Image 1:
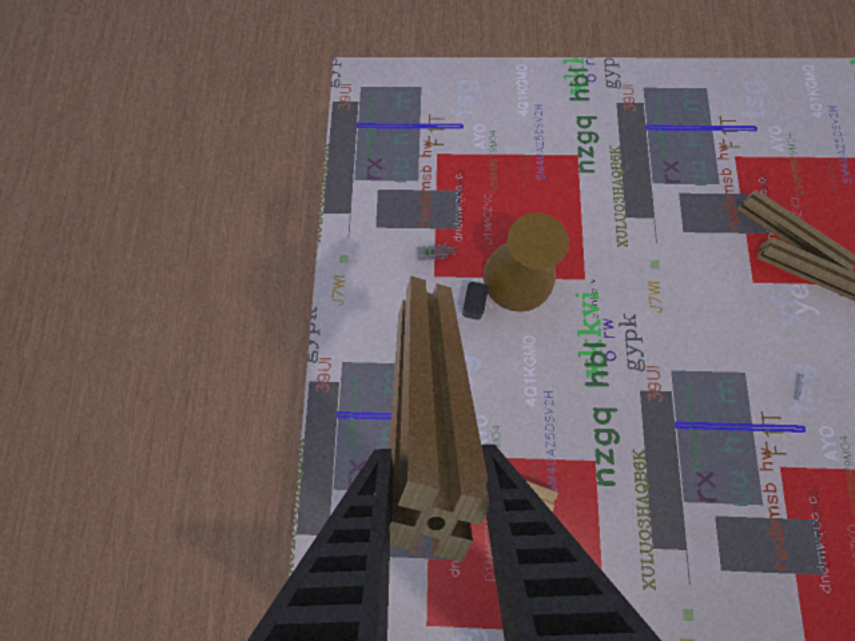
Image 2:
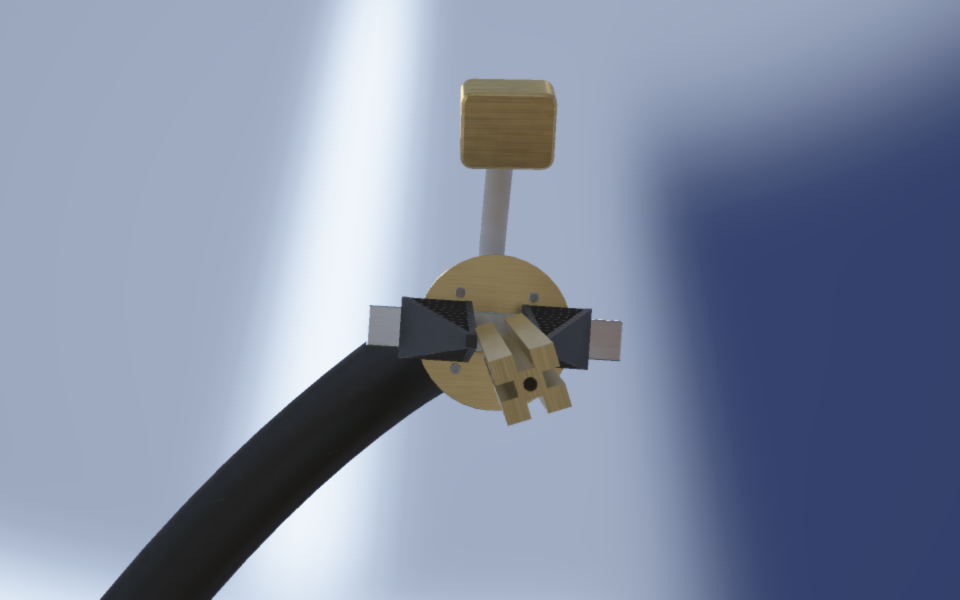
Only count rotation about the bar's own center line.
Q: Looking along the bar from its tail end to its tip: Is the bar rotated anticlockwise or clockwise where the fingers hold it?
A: clockwise
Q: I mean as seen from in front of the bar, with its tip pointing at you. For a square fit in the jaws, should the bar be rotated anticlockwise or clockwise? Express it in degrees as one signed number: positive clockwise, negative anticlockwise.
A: 21
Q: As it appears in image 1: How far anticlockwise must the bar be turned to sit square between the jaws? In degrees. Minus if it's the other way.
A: 21
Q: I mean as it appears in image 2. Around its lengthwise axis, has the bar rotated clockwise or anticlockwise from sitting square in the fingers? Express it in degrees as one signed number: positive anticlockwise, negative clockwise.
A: 21
